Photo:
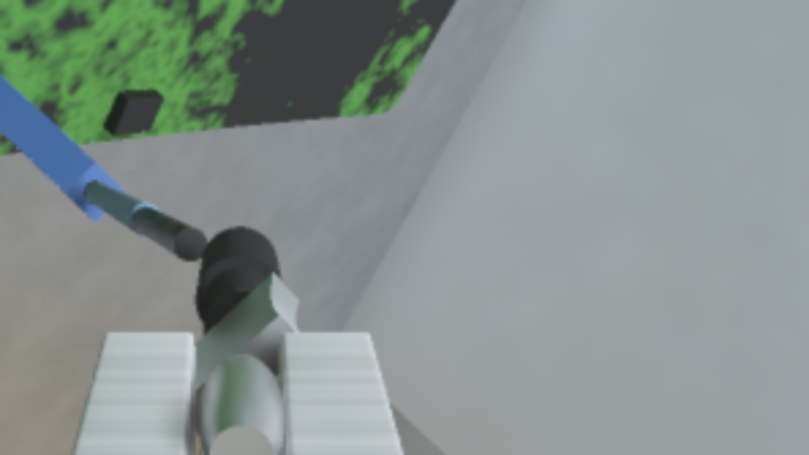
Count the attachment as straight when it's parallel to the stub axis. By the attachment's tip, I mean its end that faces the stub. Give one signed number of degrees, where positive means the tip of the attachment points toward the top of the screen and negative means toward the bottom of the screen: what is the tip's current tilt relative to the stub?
4
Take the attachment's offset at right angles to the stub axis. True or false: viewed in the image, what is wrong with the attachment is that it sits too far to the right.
True
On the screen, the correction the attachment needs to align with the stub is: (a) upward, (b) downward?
(a) upward
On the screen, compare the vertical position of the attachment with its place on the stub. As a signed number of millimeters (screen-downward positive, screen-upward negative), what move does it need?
-1.9 mm
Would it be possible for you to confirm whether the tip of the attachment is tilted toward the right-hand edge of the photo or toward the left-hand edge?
It is tilted toward the right-hand edge.
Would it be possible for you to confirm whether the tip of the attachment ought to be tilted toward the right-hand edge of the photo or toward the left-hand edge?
It ought to be tilted toward the left-hand edge.
